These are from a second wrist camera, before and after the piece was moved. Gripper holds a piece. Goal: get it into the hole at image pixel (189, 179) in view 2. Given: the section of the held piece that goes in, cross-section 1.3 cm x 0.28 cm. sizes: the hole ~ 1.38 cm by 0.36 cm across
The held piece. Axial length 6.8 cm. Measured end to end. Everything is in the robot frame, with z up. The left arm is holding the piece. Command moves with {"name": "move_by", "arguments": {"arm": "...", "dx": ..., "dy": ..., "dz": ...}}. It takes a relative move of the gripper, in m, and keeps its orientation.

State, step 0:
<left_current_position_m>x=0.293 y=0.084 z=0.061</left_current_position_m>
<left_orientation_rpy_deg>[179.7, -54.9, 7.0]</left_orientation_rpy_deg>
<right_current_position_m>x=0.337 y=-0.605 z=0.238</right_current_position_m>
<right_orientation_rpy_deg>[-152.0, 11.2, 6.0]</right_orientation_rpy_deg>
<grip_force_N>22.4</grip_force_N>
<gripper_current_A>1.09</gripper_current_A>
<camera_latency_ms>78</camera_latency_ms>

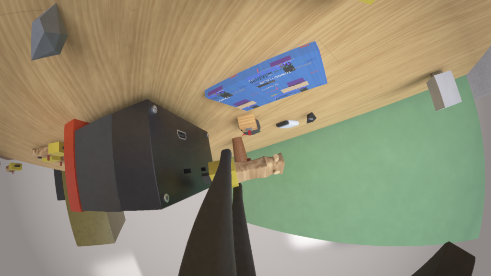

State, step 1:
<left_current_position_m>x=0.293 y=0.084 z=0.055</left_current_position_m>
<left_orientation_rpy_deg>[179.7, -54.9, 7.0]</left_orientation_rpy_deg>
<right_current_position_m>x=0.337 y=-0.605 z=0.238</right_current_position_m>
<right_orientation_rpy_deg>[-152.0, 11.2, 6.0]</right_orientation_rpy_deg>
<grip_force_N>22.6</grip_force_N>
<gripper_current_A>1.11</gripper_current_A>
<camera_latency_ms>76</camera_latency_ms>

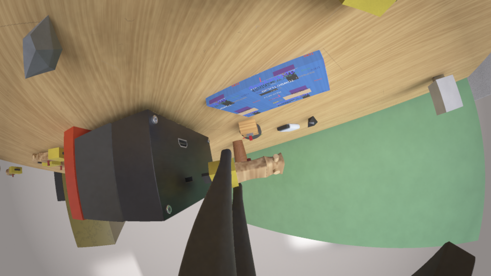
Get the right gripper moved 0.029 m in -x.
{"name": "move_by", "arguments": {"arm": "right", "dx": -0.029, "dy": 0.000, "dz": 0.000}}

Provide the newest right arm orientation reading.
[-152.0, 11.2, 6.0]
